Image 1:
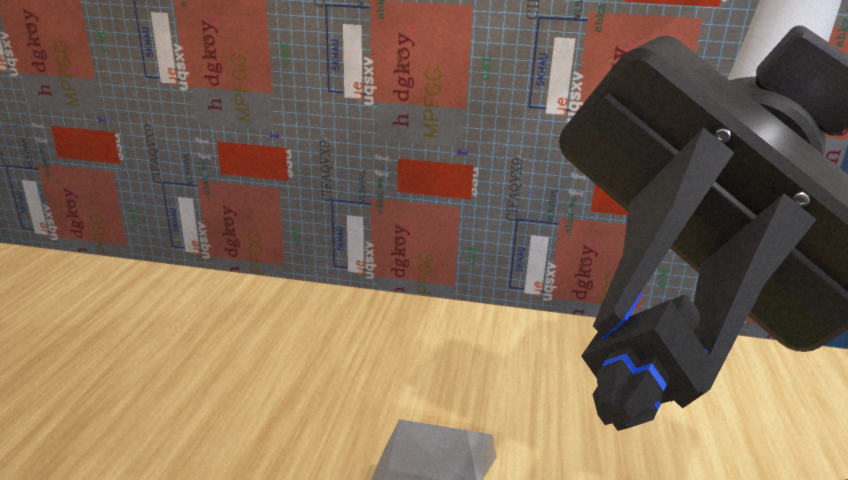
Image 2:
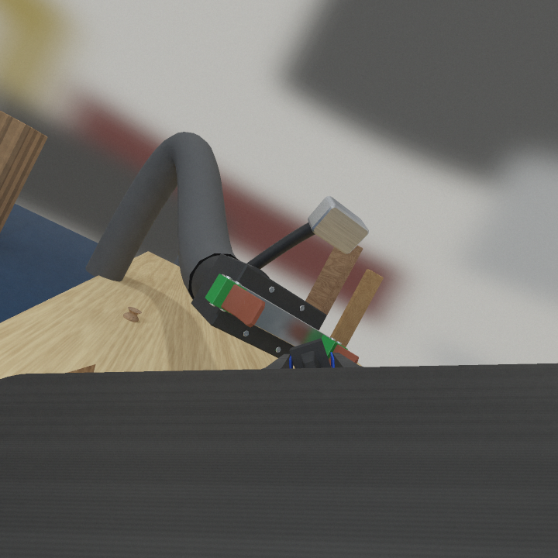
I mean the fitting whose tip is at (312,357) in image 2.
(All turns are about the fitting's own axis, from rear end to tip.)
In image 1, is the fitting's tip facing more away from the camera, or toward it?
Toward

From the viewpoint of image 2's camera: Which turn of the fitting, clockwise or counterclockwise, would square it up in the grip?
Clockwise

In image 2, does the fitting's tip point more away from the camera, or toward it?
Away

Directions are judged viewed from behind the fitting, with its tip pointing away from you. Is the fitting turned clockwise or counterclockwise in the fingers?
Counterclockwise

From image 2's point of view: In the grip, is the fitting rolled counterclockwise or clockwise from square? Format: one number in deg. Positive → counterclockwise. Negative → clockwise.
16
